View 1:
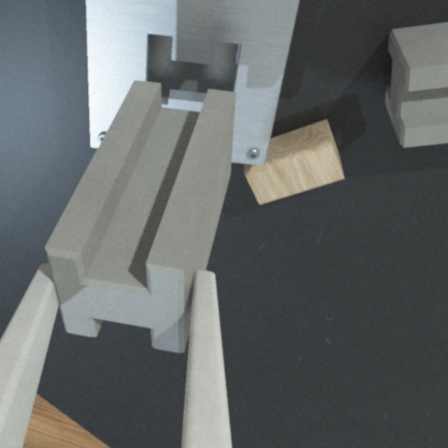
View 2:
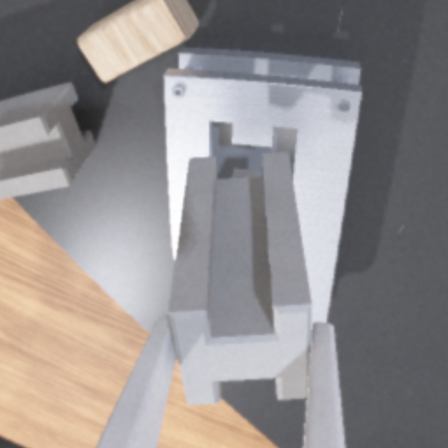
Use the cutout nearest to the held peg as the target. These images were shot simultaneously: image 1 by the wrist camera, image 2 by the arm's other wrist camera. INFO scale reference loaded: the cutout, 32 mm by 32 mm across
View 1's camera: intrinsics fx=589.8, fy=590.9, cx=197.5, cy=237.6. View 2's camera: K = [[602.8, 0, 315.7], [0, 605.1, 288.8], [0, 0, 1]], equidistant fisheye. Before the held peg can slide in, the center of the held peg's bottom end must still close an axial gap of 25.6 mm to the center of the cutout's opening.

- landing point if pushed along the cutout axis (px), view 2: x=251, y=156
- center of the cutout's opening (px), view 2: x=251, y=162
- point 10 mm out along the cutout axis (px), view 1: x=188, y=96

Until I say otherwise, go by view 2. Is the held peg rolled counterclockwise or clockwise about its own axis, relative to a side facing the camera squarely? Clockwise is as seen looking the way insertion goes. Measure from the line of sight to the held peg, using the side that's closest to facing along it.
counterclockwise
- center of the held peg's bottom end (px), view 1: x=185, y=127

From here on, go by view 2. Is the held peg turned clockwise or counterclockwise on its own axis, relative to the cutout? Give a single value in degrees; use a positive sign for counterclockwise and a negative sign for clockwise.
4

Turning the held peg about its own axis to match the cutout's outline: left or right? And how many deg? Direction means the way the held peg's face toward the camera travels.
right, 4 deg
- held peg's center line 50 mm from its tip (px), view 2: x=242, y=292

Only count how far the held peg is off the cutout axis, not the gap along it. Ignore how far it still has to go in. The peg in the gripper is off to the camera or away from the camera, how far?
To the camera, 3 mm.

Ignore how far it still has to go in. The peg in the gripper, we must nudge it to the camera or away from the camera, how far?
Away from the camera, 3 mm.
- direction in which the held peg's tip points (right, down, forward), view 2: [-0.11, -0.64, 0.76]
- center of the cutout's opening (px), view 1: x=190, y=82

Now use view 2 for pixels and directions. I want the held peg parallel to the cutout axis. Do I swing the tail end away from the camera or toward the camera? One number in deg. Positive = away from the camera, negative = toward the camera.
5

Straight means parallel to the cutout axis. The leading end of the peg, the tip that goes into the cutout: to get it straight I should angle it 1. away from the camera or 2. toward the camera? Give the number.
2
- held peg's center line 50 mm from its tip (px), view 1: x=145, y=233
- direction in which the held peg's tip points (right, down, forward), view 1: [0.20, -0.70, 0.69]
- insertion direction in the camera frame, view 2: [0.05, -0.68, 0.73]
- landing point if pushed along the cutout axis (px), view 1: x=189, y=88
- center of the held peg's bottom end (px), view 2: x=241, y=195
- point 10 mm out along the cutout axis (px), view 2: x=247, y=177

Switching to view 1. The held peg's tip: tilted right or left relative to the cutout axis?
right

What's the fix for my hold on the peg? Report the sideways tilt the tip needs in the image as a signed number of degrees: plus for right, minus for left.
-9°
